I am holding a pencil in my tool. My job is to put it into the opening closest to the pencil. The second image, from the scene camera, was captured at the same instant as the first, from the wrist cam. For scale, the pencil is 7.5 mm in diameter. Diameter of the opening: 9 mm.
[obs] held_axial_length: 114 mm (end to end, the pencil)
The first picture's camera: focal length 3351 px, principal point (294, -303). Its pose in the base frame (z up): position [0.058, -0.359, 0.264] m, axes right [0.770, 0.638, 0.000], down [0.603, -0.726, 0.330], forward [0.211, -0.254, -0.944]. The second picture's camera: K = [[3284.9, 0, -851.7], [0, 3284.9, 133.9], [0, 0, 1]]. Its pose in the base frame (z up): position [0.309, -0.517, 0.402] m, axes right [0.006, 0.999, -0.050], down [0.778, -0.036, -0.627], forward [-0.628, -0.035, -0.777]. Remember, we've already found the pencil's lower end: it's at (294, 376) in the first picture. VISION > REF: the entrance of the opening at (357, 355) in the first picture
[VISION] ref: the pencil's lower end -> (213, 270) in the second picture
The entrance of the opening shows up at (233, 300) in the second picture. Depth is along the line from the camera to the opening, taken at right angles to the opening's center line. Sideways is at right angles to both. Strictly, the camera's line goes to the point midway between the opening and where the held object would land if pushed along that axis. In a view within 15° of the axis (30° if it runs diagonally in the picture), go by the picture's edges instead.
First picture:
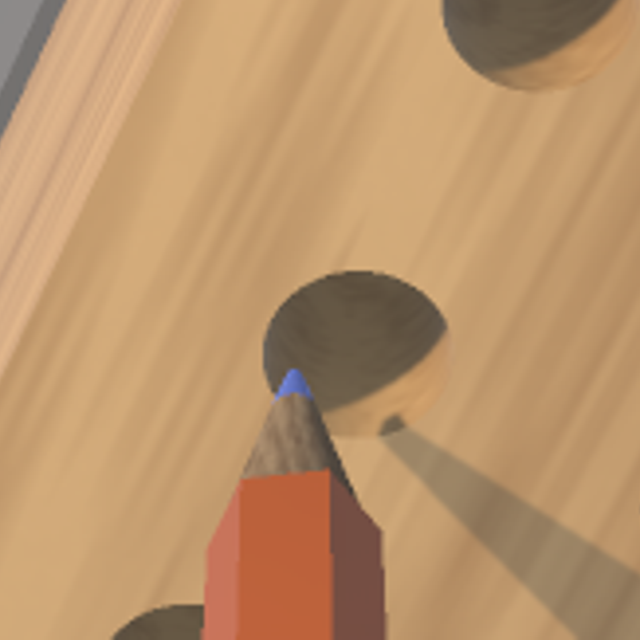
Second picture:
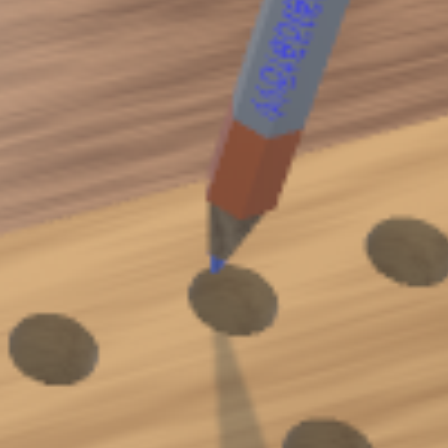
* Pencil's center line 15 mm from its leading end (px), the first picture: (294, 562)
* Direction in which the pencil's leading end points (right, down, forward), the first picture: [0.00, -0.33, 0.94]
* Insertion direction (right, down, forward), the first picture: [0.00, -0.33, 0.94]
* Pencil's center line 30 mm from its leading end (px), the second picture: (277, 82)
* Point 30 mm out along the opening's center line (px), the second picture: (298, 113)
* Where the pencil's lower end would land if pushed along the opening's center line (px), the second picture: (210, 282)
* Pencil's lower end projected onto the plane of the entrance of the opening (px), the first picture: (294, 354)
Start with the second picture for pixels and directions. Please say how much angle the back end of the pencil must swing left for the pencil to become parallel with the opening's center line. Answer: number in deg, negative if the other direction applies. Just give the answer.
0
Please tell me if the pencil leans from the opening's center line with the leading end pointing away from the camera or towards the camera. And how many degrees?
0°
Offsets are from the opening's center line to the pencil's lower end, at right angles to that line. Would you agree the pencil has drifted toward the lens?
No
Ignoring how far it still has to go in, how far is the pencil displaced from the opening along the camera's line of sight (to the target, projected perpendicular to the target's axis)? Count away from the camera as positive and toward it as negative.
+1 mm
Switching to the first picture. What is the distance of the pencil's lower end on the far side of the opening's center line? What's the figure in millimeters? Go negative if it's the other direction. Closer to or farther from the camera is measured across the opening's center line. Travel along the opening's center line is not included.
0
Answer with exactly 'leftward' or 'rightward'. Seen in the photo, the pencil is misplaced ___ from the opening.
leftward
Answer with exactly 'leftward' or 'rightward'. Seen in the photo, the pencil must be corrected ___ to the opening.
rightward
